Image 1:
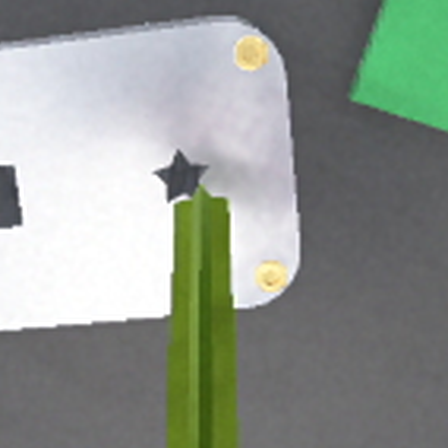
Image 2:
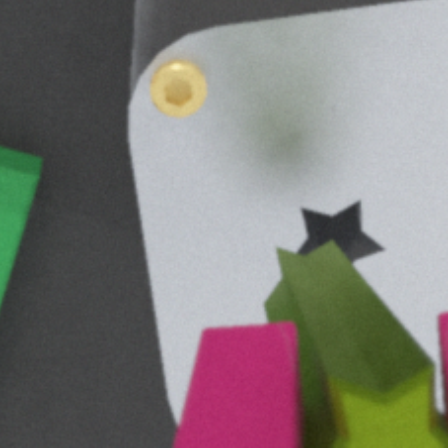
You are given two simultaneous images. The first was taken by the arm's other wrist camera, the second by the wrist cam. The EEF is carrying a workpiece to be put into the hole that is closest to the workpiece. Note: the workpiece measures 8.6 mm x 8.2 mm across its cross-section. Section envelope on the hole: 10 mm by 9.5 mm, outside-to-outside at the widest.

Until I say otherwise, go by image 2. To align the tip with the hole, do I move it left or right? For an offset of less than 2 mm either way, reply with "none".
right
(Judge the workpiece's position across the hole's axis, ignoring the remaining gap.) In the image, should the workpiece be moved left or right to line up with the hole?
Right
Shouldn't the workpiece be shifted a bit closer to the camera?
No
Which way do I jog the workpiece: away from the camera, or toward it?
away
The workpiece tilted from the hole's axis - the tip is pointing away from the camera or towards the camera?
away
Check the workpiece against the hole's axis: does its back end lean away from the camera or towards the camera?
towards
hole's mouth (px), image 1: [181, 178]
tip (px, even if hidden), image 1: [202, 205]
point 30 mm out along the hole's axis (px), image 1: [173, 218]
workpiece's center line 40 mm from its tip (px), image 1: [201, 388]
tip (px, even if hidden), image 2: [307, 282]
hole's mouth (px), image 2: [335, 241]
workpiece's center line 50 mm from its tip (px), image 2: [346, 360]
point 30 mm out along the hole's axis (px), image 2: [368, 405]
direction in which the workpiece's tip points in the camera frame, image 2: [-0.01, 0.14, 0.99]
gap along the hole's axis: 12 mm
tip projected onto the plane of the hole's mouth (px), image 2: [298, 224]
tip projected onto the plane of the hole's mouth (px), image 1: [203, 189]
